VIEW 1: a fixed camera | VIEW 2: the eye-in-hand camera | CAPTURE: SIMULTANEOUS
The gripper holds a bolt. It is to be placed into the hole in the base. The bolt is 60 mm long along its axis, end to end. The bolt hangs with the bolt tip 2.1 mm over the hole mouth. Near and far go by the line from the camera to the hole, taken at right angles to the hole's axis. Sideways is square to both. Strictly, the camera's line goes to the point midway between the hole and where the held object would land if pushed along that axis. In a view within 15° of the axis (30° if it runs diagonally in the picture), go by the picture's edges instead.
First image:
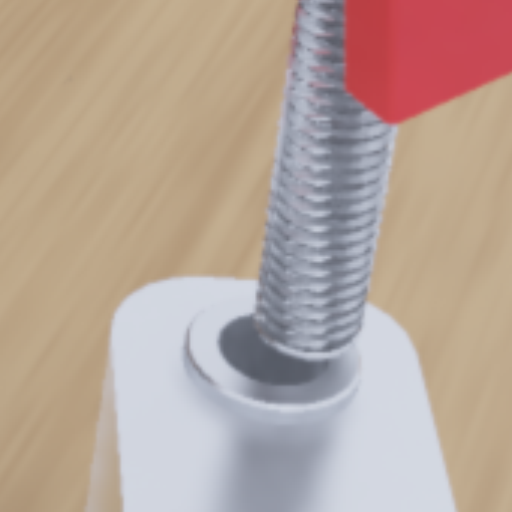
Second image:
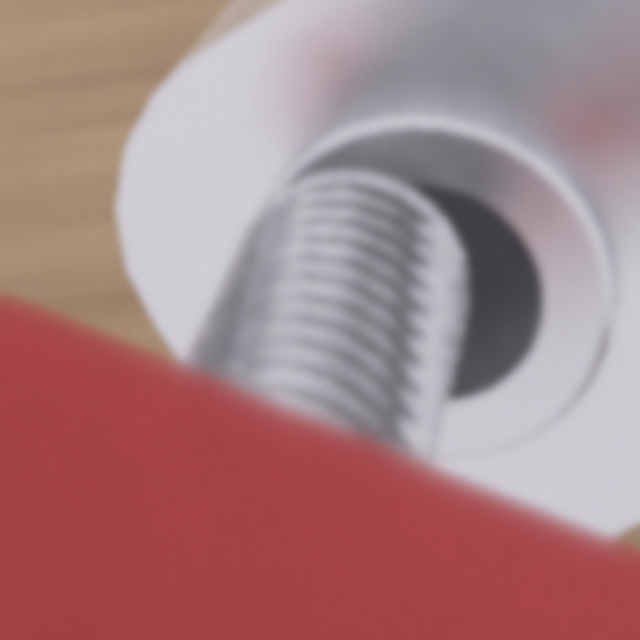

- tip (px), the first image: (306, 326)
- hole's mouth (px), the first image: (273, 348)
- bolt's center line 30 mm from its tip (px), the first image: (341, 100)
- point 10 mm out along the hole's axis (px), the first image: (287, 276)
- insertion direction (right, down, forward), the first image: [-0.06, 0.85, 0.52]
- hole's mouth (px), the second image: (426, 295)
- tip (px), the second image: (354, 273)
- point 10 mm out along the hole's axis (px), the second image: (391, 390)
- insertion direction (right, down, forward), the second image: [0.17, -0.25, 0.95]
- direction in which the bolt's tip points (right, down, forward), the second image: [0.13, -0.27, 0.96]
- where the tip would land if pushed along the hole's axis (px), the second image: (362, 256)
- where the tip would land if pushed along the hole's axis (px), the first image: (303, 341)
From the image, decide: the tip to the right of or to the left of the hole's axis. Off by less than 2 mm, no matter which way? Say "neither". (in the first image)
right
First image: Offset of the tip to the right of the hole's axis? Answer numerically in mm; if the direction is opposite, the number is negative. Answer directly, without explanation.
3.0
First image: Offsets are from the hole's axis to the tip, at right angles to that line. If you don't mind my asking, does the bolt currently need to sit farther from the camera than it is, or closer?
closer
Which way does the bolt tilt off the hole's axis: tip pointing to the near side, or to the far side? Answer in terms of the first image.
far side
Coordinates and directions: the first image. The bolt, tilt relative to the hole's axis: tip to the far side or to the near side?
far side
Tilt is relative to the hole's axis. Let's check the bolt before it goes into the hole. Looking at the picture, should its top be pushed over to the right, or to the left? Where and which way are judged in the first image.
Right
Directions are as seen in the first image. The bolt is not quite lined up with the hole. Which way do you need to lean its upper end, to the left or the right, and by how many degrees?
To the right, 1.9°
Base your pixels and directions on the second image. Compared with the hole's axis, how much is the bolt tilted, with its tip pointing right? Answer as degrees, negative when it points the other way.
-2.5
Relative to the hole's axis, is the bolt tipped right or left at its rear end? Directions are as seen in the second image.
right
